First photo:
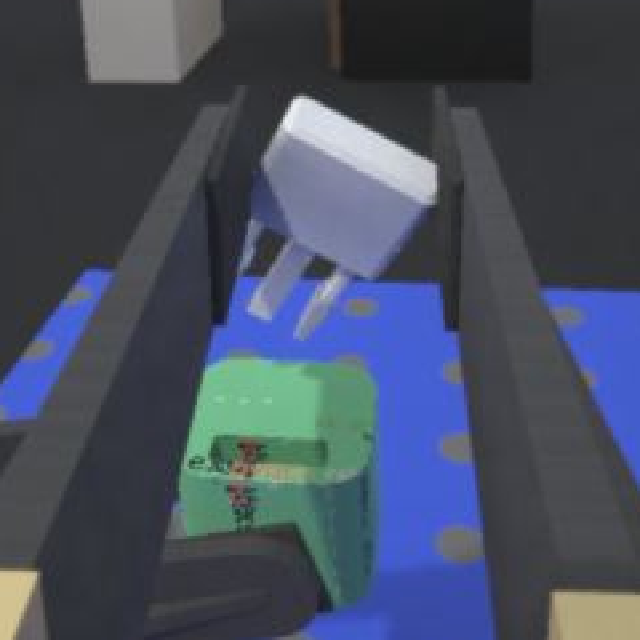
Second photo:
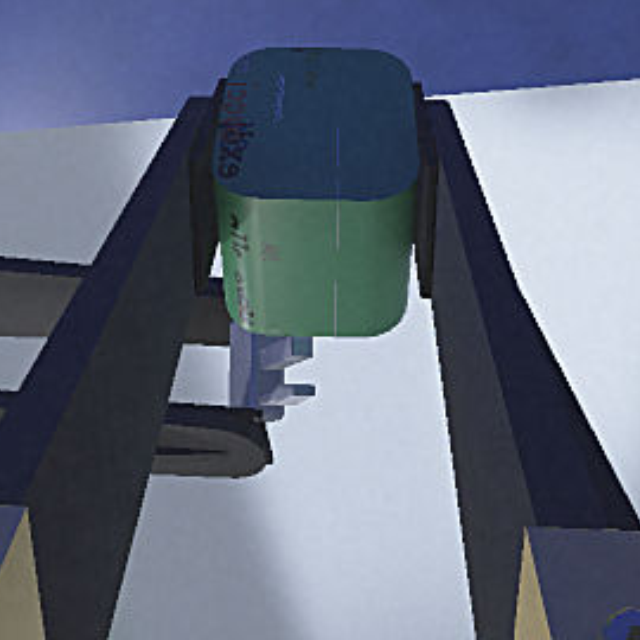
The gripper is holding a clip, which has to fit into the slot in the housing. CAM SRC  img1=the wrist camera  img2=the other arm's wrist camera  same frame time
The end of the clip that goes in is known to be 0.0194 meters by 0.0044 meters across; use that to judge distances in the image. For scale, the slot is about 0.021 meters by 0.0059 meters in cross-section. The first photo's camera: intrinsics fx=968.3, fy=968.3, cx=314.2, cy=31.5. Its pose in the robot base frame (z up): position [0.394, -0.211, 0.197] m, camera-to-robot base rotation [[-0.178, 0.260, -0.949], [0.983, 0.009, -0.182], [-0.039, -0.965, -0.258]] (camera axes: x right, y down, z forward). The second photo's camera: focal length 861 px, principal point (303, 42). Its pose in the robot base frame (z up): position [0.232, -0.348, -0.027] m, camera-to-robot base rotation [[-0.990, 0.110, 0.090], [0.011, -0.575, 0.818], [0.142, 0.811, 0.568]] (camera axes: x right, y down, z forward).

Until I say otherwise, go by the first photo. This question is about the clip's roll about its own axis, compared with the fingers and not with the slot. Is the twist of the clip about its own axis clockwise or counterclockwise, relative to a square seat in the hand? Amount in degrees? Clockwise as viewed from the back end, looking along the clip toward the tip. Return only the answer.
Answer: 17.0° clockwise

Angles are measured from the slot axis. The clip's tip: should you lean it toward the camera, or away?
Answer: toward

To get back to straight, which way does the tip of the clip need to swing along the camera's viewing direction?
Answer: Toward the camera

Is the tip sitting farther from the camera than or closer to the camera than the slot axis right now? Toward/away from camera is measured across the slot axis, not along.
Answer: farther

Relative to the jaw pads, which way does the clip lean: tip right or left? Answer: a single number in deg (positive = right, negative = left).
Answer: -21.8

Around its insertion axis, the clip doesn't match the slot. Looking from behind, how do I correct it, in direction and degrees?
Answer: Counter-clockwise by 8.2°

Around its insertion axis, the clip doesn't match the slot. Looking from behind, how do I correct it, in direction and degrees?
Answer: Counter-clockwise by 8.2°

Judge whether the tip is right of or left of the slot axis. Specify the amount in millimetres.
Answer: 1 mm right

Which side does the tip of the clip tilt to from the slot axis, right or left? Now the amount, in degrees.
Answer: 19.9° left
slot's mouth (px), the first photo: (269, 450)
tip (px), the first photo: (262, 307)
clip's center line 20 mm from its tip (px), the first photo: (301, 247)
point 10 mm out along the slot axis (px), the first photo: (264, 405)
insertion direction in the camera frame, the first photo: [0.06, 0.92, 0.38]
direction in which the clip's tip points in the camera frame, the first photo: [-0.34, 0.65, 0.68]
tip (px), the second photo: (302, 345)
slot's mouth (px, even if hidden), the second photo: (270, 248)
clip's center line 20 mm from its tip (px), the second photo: (274, 358)
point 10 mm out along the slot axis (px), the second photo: (273, 287)
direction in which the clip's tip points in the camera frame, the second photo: [0.29, -0.43, -0.85]
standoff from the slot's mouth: 26 mm
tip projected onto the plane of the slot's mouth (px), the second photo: (300, 250)
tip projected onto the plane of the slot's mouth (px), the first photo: (273, 428)

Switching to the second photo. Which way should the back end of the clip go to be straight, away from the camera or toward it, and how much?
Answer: Toward the camera, 29.0 degrees.

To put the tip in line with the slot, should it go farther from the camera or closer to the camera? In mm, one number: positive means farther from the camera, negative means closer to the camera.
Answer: 1
